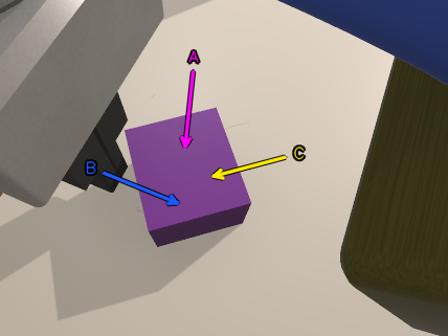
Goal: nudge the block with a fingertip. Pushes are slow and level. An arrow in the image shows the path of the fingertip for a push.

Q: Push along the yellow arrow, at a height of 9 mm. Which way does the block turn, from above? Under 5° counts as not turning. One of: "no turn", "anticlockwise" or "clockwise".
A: no turn
